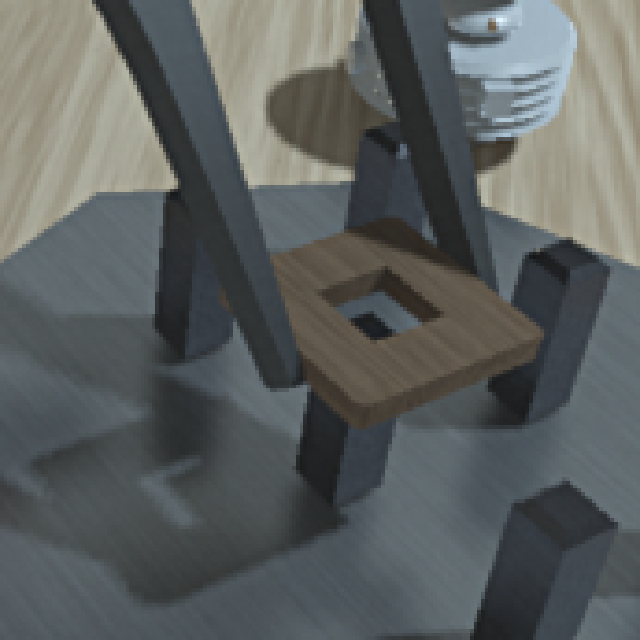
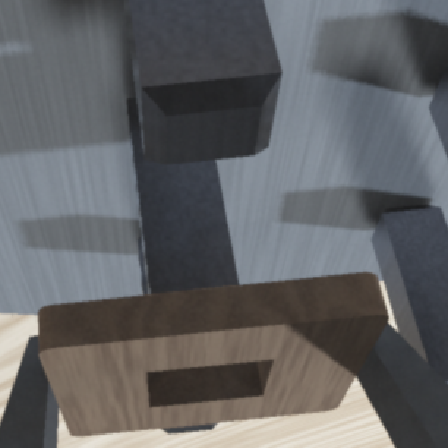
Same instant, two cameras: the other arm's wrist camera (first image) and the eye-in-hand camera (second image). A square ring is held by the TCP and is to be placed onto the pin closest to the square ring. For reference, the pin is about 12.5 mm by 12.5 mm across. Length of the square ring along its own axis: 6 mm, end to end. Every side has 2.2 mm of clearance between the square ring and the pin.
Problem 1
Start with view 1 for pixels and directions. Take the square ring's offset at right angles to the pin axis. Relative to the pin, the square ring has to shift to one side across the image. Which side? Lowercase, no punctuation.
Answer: left
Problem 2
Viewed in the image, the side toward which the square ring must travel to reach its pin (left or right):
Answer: Left
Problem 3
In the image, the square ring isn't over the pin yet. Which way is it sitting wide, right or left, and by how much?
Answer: Right, 1.3 mm
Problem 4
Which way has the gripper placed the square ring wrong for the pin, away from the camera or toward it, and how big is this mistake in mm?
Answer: Toward the camera, 0.6 mm.
